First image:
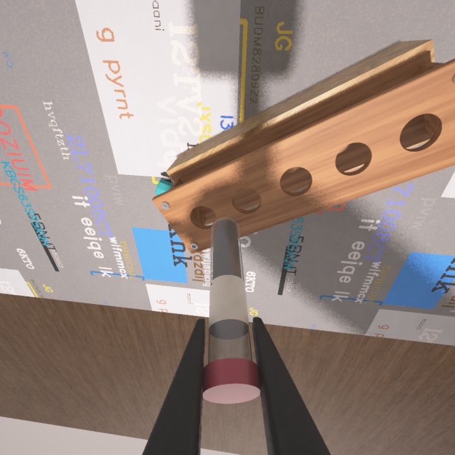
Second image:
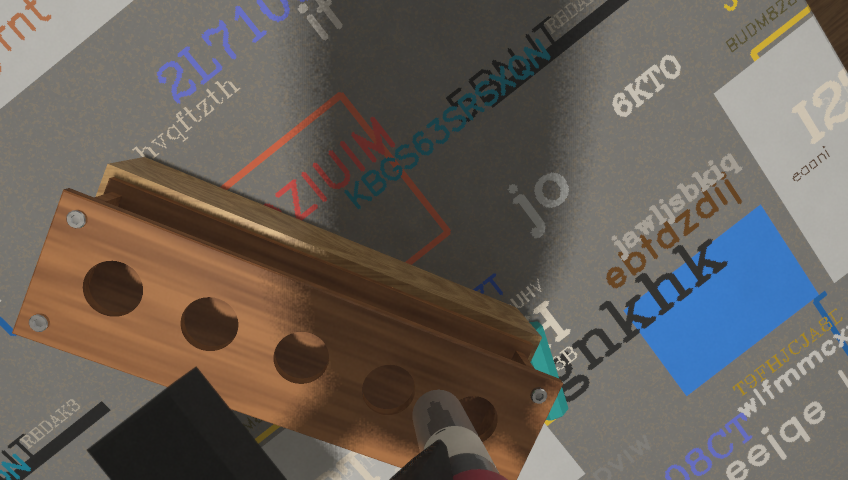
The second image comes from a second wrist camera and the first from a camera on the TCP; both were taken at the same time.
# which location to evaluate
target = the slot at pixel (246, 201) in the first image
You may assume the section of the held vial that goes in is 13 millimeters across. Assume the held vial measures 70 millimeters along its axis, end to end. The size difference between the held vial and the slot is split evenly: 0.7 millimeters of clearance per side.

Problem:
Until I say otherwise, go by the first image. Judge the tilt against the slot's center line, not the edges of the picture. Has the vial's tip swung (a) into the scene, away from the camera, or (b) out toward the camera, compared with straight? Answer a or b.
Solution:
b

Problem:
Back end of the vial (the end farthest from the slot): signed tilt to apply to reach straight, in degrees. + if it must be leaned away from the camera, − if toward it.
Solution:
-4°

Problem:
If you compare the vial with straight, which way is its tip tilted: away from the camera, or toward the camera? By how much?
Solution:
Toward the camera, 4 degrees

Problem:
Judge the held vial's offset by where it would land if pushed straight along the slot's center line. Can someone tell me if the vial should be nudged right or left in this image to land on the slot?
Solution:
It should be nudged right.

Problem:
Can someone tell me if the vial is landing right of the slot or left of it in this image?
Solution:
It's landing left of it.

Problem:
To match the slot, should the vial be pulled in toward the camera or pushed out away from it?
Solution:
Pulled in

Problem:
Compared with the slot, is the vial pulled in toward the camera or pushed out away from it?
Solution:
Pushed out

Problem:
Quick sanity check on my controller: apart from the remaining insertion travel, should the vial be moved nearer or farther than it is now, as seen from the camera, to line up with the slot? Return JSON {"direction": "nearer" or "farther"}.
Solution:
{"direction": "nearer"}

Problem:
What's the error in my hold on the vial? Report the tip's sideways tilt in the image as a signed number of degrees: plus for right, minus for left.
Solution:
-10°
